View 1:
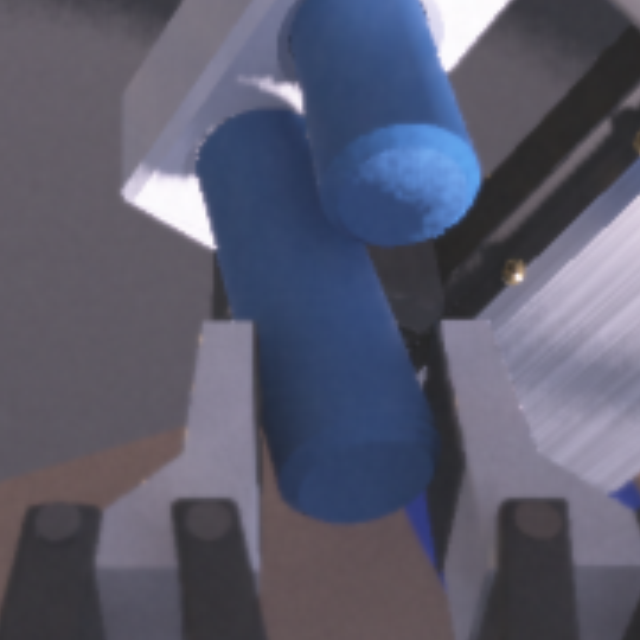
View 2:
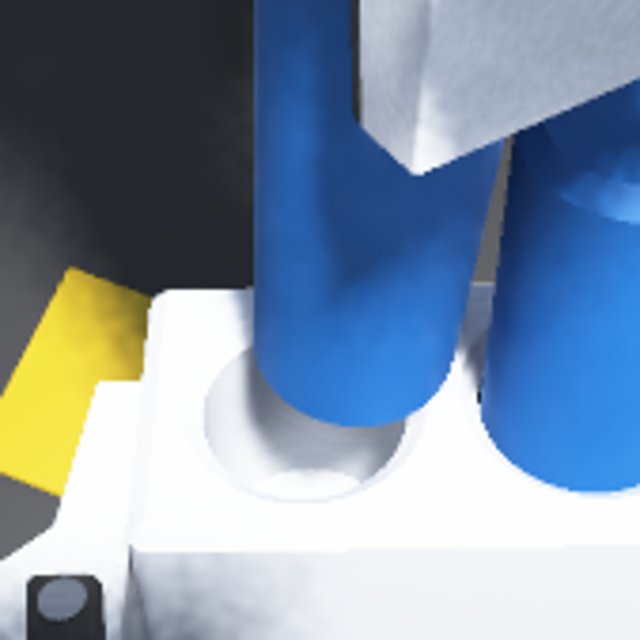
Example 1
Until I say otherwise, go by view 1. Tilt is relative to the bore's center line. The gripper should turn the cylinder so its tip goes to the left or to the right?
So the tip goes to the right.
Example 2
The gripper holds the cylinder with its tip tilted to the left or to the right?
The tip is tilted to the left.
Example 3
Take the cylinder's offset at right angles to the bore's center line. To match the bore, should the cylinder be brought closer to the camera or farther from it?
Farther
